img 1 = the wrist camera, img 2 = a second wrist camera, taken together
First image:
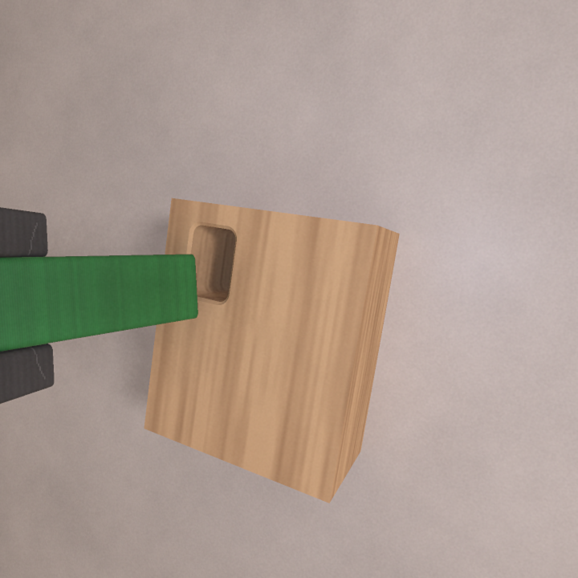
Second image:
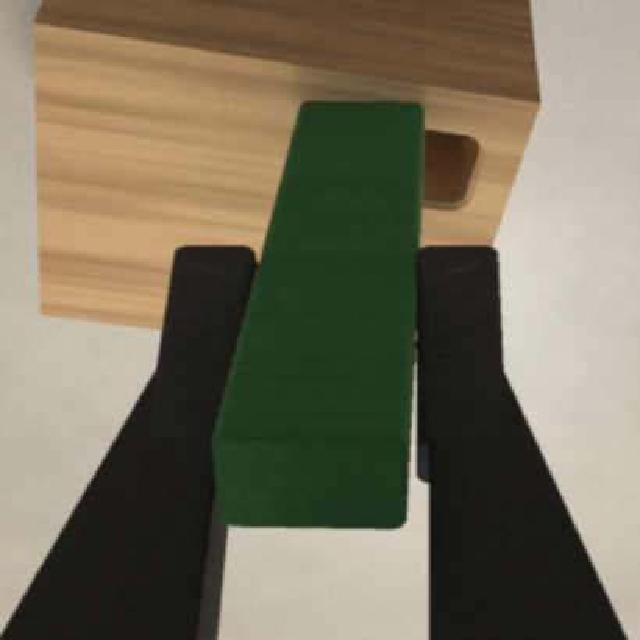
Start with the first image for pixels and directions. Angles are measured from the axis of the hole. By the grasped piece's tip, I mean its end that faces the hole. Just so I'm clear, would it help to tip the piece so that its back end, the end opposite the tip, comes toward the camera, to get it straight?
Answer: Yes
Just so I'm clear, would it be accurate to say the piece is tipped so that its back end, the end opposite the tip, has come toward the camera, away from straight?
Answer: No
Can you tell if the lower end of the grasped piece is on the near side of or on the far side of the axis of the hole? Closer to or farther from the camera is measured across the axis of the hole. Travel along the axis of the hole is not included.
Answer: far side
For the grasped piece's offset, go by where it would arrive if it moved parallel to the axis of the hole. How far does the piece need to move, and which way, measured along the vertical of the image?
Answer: 6 mm toward the top
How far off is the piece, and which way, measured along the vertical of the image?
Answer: 6 mm toward the bottom
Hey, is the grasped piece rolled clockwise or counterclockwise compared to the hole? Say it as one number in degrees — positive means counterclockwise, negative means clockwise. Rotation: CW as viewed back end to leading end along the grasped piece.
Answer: 11
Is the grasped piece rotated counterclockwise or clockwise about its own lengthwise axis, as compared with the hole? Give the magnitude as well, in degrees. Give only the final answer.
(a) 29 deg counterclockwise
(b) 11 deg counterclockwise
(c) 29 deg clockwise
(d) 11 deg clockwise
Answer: b
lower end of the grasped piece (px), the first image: (184, 286)
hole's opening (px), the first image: (208, 263)
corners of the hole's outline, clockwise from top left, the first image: (192, 223), (235, 230), (225, 303), (183, 294)
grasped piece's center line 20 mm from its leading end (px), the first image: (115, 292)
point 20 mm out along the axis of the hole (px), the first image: (157, 263)
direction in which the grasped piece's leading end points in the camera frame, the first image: [0.61, -0.06, 0.79]
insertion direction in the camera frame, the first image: [0.40, -0.04, 0.92]
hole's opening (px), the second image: (406, 166)
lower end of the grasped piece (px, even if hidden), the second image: (362, 136)
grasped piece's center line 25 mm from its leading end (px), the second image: (348, 229)
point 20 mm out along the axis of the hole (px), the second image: (404, 269)
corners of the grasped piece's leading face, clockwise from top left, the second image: (303, 102), (420, 104), (420, 168), (306, 167)
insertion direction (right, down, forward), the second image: [0.00, -0.69, 0.72]
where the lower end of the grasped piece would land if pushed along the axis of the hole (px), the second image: (362, 129)
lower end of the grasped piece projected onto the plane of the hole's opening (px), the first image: (188, 285)
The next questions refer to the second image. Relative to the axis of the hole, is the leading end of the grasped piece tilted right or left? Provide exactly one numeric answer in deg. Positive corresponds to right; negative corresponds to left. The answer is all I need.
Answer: 2
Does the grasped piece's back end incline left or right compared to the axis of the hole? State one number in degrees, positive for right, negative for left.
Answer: -2
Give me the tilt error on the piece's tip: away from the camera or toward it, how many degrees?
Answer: Away from the camera, 14°
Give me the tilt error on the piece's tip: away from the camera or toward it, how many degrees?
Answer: Away from the camera, 14°
